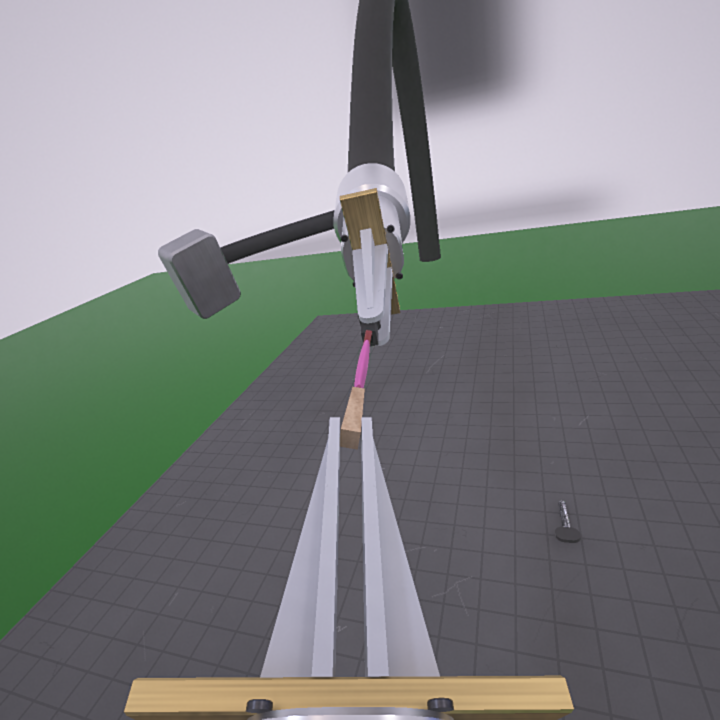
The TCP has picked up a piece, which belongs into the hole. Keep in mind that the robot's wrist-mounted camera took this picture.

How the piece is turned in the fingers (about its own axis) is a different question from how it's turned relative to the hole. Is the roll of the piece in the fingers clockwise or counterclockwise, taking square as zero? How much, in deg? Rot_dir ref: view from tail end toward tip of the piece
Can't tell exactly from this view: probably between 11.0 degrees clockwise and 22.0 degrees counterclockwise. I'd look again from closer, or from another side.
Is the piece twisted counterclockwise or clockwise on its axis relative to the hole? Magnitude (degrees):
Unclear from this view: somewhere between 42.0 degrees clockwise and 9.0 degrees clockwise. I'd look again from closer, or from another side.
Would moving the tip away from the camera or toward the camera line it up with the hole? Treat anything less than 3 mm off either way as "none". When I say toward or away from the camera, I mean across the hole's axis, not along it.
away
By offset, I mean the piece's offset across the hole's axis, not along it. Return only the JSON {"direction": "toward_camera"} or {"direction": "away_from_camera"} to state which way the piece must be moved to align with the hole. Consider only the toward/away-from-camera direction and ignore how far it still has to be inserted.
{"direction": "away_from_camera"}
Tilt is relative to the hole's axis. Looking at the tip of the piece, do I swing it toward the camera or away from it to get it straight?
Toward
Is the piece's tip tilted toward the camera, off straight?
No.
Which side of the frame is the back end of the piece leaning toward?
Left
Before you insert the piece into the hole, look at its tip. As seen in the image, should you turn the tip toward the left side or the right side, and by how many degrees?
The left side, 5.1 degrees
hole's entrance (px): [369, 339]
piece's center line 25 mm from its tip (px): [362, 364]
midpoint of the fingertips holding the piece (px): [350, 422]
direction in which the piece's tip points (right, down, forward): [0.11, -0.54, 0.84]
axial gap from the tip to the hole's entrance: 1.63 cm
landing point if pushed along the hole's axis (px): [368, 313]
